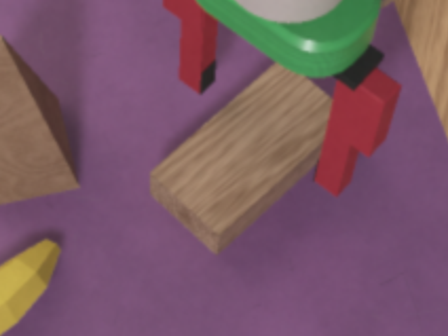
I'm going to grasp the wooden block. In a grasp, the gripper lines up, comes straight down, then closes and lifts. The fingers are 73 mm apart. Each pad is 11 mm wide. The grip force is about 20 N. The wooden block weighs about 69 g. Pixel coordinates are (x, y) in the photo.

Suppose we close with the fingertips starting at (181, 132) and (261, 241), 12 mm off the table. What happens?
It's held firmly, and lifts cleanly.
